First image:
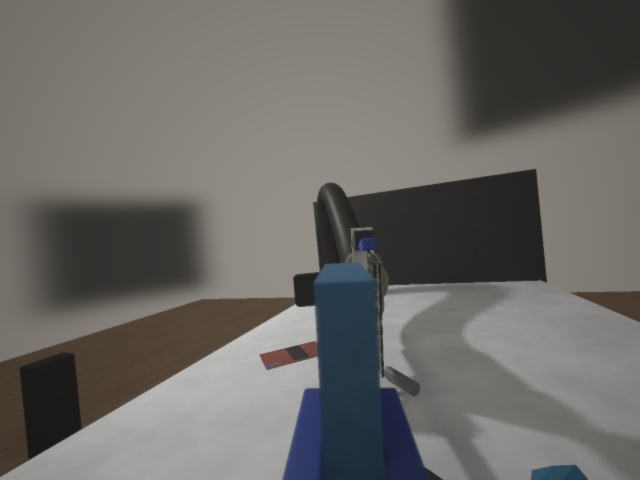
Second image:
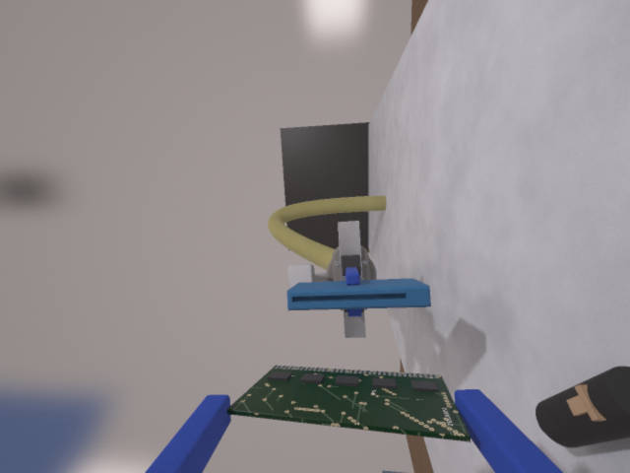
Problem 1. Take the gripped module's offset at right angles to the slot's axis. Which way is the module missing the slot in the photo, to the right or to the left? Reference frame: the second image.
It's missing it to the right.

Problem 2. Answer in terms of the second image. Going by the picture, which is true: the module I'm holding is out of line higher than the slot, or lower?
lower

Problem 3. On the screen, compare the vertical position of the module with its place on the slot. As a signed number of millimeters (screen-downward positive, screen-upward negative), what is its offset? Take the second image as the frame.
+21.5 mm

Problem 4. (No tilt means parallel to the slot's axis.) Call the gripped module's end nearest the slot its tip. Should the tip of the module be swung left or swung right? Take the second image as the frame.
It should be swung left.

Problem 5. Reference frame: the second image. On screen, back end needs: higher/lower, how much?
Lower, 3°
